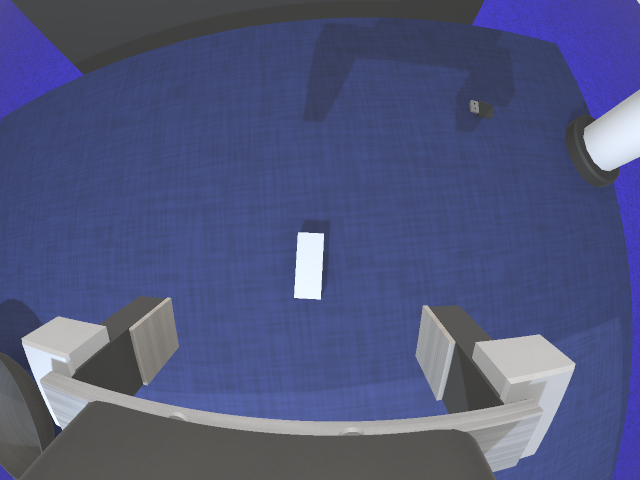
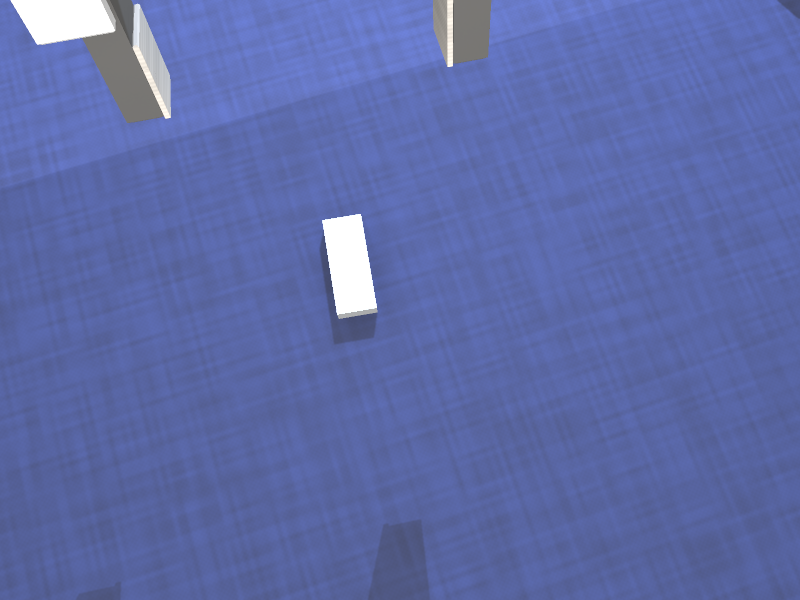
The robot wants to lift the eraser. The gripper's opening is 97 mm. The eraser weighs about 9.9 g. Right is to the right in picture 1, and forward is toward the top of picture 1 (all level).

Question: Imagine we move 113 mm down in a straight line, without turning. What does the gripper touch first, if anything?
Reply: Nothing
